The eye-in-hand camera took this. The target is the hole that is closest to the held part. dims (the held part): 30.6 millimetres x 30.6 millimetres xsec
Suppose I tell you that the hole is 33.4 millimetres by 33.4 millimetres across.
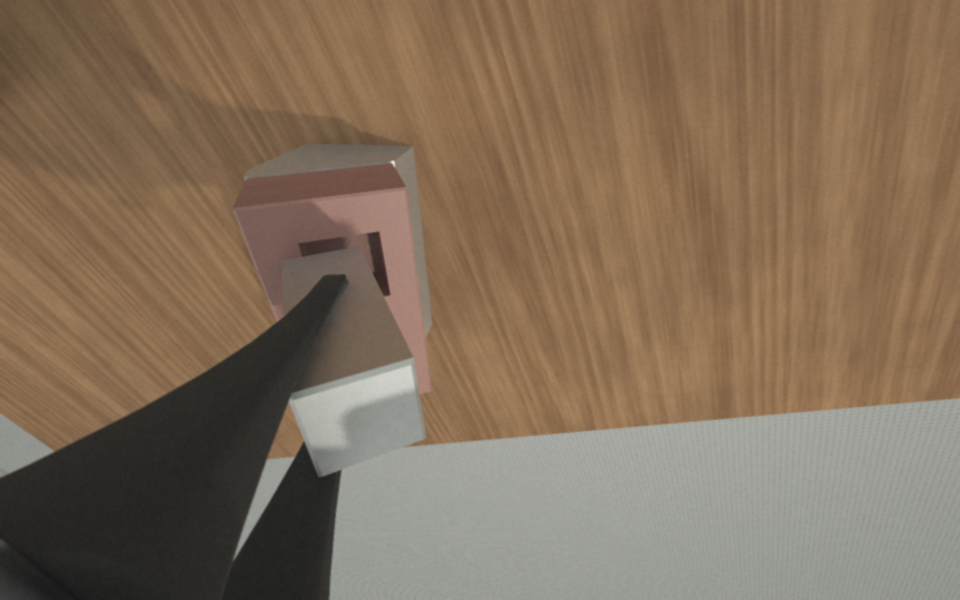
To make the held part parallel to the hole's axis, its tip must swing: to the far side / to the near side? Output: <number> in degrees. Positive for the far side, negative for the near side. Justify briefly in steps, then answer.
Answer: If it were straight, the held part would be seen about 30° from end-on
It's seen about 26° from end-on
Its back end leans 30 - 26 = 4° to the near side, so its tip points to the far side
Answer: -4
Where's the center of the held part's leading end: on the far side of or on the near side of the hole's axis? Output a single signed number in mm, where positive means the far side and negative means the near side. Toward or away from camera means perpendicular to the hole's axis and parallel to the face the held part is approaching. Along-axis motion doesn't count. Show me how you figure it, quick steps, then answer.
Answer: Tip at (329, 284), hole at (347, 271)
Gap along the axis ≈ 6.5 mm
Pushed straight in, it lands at (329, 277)
Its miss has a component of 5.2 px to the far side
Scale that way ≈ 1.98 px/mm
Offset = 5.2 / 1.98 = 2.6 mm
Answer: 2.6
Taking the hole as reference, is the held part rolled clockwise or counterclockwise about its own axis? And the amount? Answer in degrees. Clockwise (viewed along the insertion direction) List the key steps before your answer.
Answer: Across its tip, its midline runs from (295, 292) to (362, 277)
Matched to the hole, that would run from (295, 292) to (362, 277)
So it's rolled about 0°
Answer: 0 degrees
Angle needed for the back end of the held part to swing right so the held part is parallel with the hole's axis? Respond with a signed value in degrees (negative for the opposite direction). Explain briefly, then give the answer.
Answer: Tip at (329, 284)
50 mm back along its center line: (346, 348)
If it were straight, that would be at (333, 359)
The difference has a component of 13.9 px right
At about 3.19 px/mm, that's 13.9 / 3.19 = 4.4 mm
Its back end leans asin(4.4 / 50) = 5° that way, so its tip points left
Answer: -5
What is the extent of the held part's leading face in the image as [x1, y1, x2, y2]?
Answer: [285, 248, 368, 320]
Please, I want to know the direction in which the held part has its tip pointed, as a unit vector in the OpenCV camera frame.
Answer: [-0.40, -0.47, 0.79]
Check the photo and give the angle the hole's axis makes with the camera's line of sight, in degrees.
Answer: 28
